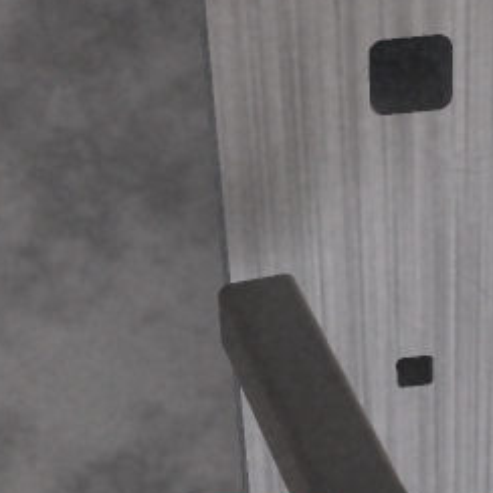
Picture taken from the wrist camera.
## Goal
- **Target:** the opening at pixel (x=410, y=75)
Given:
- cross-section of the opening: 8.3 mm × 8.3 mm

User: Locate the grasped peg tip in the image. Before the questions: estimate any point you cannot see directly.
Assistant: (258, 311)
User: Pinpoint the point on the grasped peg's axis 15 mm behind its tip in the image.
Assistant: (300, 399)
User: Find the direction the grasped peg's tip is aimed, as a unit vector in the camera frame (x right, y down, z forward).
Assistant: [-0.31, -0.61, 0.73]
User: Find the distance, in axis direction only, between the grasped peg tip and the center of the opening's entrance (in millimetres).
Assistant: 8.8 mm
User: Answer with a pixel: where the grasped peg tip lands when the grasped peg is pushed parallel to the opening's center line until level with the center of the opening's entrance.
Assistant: (249, 263)
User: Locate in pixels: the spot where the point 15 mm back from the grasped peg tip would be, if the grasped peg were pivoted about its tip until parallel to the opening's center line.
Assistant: (274, 402)
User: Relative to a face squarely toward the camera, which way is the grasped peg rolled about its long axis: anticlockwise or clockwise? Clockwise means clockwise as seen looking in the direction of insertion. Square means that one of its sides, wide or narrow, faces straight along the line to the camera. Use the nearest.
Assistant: clockwise
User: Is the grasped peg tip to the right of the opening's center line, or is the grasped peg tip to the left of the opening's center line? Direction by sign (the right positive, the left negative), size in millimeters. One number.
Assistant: -20.5
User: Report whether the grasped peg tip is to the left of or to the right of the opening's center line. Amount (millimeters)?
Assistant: left, 20.5 mm
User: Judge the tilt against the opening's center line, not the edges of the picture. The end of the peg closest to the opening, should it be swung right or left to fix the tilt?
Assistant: It should be swung right.
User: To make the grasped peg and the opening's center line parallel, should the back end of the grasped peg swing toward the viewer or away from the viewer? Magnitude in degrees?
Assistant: toward, 2°
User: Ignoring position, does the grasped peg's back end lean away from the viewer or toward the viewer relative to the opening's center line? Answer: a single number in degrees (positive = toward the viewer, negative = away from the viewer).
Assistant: -2
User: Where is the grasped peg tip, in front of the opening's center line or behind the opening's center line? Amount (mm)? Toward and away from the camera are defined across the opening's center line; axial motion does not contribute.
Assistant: behind, 16.7 mm
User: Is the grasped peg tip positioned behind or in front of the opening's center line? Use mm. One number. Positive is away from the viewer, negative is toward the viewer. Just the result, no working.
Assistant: 16.7
